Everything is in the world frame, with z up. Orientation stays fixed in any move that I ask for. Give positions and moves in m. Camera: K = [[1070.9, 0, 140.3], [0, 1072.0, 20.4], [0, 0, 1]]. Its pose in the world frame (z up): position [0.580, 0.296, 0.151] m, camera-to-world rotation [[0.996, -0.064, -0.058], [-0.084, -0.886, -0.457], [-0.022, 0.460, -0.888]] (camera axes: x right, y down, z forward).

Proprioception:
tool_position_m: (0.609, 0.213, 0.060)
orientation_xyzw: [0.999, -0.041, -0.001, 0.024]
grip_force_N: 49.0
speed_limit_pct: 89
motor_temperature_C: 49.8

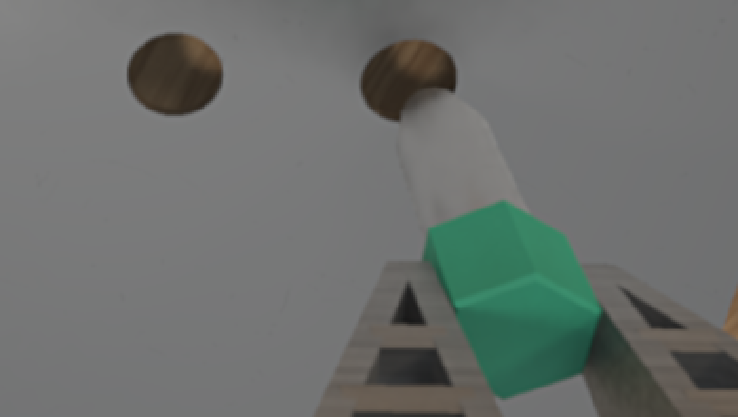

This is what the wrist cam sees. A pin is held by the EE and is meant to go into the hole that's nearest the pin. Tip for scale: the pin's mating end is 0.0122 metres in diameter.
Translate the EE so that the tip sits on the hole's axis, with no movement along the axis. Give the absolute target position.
(0.607, 0.215, 0.060)
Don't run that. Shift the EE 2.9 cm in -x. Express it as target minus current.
(-0.029, 0.000, 0.000)
